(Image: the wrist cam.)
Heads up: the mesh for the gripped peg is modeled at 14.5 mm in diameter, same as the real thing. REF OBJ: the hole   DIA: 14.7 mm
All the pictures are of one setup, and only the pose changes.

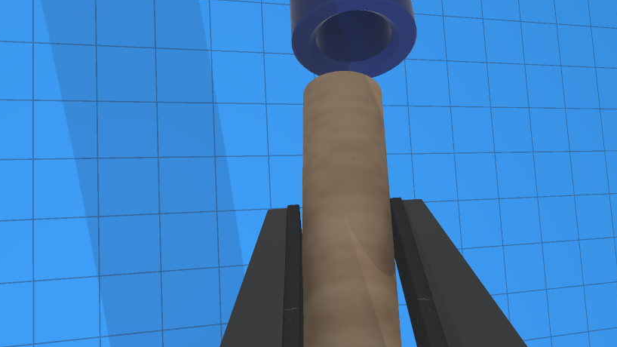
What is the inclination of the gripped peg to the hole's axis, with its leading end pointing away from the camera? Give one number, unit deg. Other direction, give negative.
0

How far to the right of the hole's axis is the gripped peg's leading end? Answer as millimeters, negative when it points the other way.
-3.3

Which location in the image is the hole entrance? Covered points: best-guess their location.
(354, 43)

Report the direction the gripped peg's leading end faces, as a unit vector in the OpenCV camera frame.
[-0.02, -0.86, 0.51]

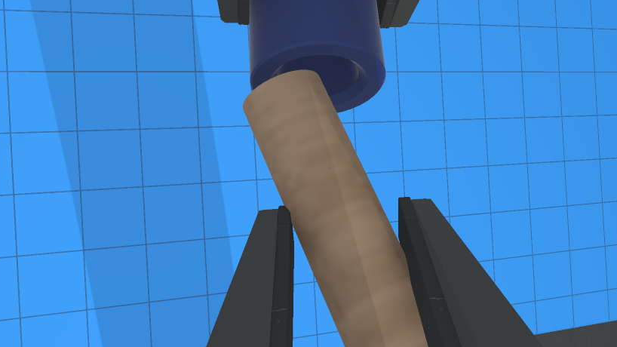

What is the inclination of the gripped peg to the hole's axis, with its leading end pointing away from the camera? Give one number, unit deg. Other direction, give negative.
-6

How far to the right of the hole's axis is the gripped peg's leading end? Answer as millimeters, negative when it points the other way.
-6.6

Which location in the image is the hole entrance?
(318, 83)

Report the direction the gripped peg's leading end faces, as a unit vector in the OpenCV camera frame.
[-0.40, -0.87, 0.28]

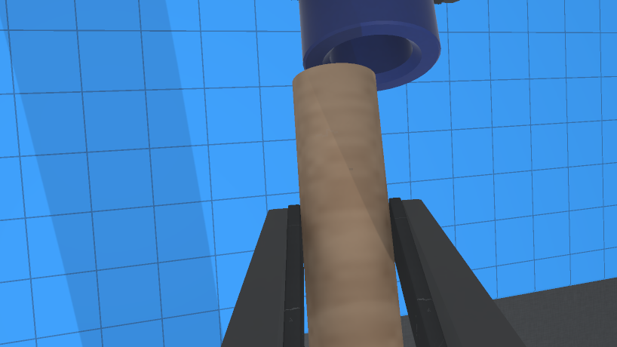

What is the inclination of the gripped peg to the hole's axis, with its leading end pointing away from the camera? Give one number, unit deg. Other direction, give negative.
-5

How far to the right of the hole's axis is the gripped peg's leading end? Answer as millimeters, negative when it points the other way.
-6.9

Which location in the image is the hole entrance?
(371, 61)

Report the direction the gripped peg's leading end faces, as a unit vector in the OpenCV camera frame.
[-0.08, -0.96, 0.26]

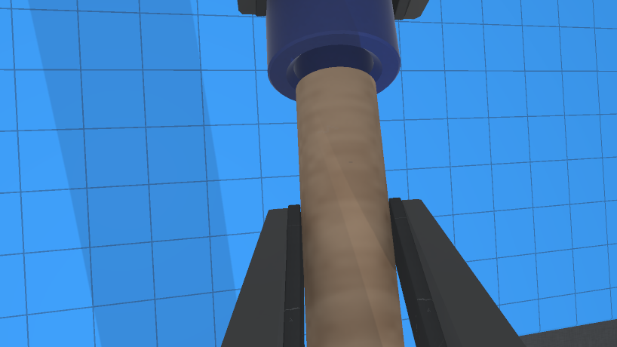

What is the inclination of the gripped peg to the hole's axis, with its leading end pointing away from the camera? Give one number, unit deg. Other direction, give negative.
0

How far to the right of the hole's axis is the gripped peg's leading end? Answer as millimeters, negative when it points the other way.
0.0

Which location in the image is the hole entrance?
(334, 73)

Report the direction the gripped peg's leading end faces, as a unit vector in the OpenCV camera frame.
[-0.06, -0.91, 0.42]

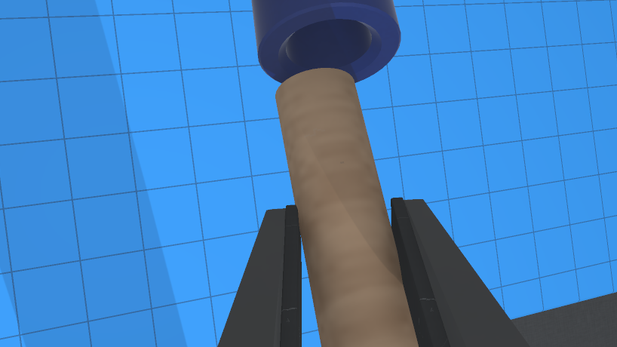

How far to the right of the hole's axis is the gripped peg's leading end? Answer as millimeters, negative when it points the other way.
-3.7

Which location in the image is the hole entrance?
(330, 52)

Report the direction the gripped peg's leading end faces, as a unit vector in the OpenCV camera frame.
[-0.19, -0.90, 0.40]

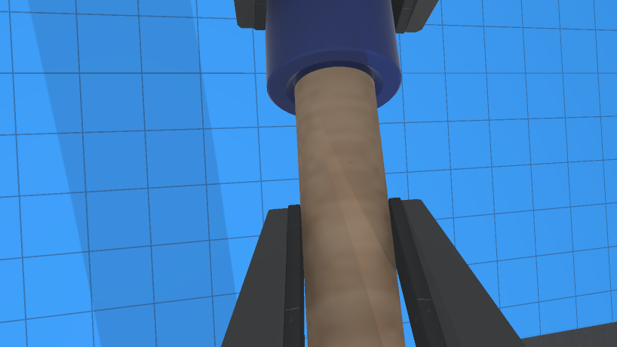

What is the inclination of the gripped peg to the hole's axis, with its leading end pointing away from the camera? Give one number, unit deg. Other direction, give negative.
0

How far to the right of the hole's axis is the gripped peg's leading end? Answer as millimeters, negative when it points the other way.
0.0

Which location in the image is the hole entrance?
(334, 88)

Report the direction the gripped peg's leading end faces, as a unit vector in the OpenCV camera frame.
[-0.07, -0.91, 0.41]
